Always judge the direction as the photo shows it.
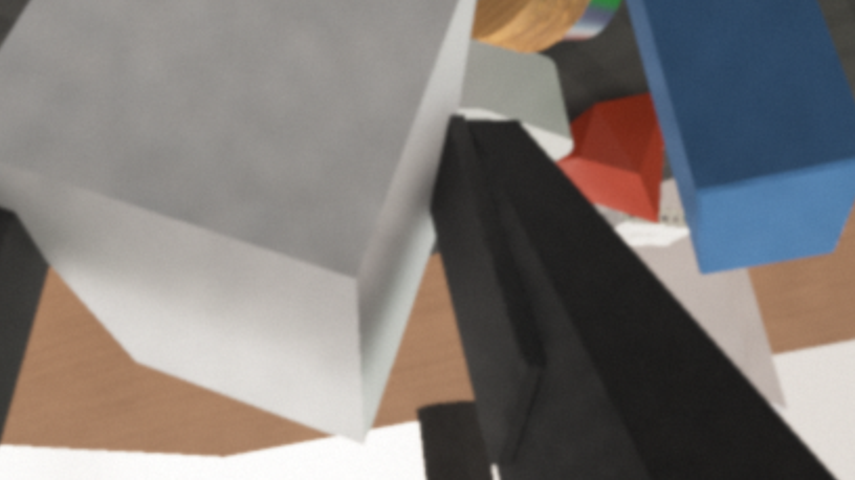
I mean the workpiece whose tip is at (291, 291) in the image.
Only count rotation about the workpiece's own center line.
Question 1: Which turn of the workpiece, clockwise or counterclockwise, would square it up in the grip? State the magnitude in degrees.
Counterclockwise, 21.6°
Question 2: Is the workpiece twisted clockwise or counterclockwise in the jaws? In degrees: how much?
Clockwise, 21.6°
